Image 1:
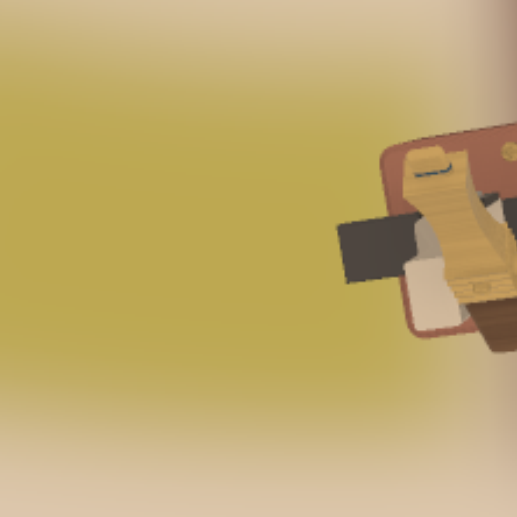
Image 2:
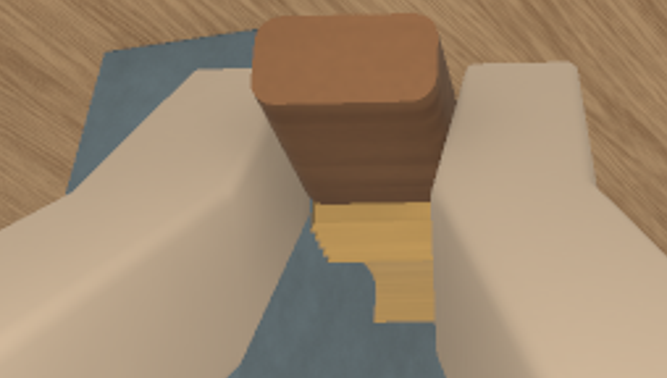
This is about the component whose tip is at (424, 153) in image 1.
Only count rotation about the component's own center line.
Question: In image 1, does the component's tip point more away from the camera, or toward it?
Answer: toward
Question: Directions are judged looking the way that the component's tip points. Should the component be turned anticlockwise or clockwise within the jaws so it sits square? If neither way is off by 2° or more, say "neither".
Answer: neither
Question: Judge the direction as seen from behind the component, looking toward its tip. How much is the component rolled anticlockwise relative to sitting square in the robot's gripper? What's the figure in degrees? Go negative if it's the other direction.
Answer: 0.0
